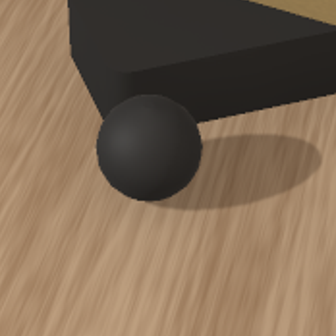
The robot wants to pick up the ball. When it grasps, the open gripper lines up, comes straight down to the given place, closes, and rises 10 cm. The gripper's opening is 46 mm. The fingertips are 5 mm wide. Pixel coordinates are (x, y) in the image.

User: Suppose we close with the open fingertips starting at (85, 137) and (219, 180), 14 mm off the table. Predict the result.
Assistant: It's held firmly, and lifts cleanly.
